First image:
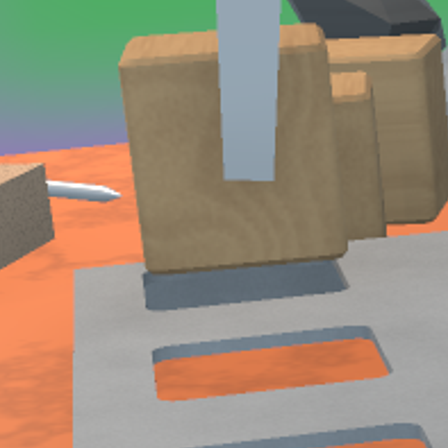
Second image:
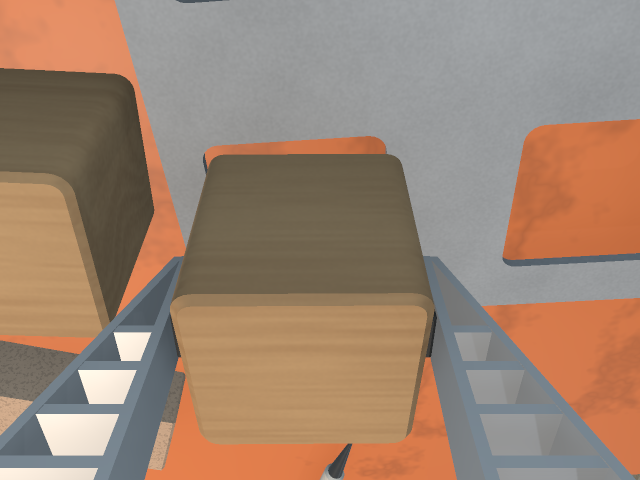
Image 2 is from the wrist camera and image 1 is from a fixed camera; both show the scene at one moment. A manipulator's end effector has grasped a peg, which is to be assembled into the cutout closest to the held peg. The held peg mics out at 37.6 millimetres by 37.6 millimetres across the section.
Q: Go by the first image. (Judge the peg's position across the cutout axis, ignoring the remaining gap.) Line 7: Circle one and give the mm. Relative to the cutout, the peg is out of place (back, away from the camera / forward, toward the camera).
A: Forward, toward the camera, 1.5 mm
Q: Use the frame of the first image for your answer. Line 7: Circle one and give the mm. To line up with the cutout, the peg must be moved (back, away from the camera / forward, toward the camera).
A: Back, away from the camera, 1.5 mm
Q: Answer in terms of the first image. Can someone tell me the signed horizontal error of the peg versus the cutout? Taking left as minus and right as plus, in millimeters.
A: +1.6 mm
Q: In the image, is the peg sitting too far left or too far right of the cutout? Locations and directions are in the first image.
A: Right
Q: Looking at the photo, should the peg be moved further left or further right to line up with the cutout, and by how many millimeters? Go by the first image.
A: Further left, 1.6 mm
